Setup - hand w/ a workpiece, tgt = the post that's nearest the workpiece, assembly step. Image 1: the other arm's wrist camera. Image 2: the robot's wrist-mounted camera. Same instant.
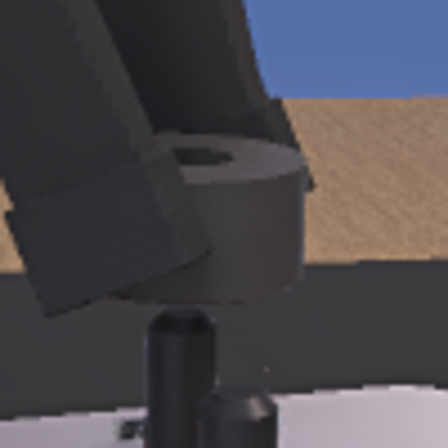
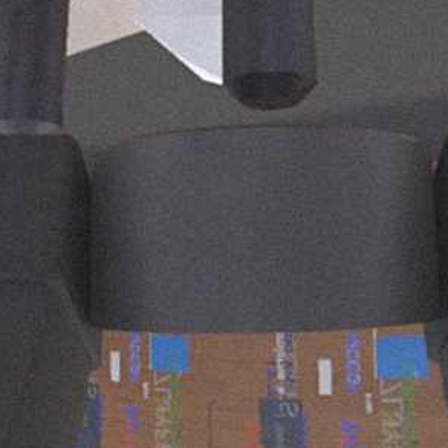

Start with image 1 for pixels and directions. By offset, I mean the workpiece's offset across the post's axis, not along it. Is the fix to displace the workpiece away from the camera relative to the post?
Yes
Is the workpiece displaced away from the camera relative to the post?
No
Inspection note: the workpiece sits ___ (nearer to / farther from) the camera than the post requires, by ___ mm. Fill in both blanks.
Nearer to, 1 mm
